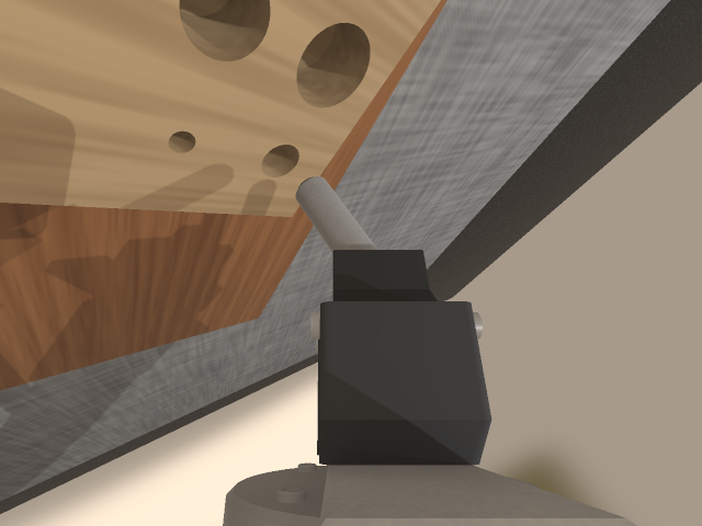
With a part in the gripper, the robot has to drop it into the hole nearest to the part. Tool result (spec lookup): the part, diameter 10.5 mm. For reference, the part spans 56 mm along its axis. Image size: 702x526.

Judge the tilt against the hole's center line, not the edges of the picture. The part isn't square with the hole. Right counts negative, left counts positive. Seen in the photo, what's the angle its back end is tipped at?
-2°

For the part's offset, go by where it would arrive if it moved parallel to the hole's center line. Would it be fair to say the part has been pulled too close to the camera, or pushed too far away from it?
pulled

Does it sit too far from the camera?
No.

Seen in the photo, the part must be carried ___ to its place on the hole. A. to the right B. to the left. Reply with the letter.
B

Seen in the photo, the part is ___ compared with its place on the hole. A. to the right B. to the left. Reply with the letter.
A

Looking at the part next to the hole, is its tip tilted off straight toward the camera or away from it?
Its tip is tilted off toward the camera.

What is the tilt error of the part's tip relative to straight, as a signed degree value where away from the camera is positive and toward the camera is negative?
-2°

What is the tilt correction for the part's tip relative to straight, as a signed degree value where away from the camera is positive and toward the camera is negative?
+2°
